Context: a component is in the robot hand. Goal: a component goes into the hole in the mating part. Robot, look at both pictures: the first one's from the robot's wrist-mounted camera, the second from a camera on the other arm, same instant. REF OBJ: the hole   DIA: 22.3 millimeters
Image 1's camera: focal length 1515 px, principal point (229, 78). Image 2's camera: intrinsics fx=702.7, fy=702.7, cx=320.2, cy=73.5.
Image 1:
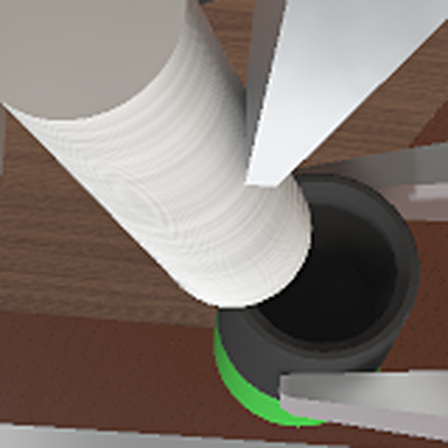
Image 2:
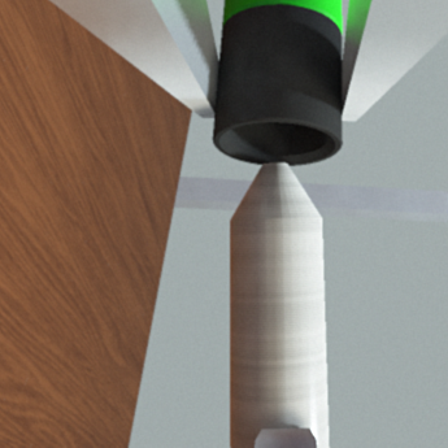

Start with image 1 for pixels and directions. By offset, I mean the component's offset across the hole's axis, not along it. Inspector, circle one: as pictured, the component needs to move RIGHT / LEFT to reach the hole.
Right
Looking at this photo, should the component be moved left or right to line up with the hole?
It should be moved right.
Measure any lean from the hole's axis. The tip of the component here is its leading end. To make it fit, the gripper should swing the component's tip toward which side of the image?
Left
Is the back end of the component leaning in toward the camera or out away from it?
toward
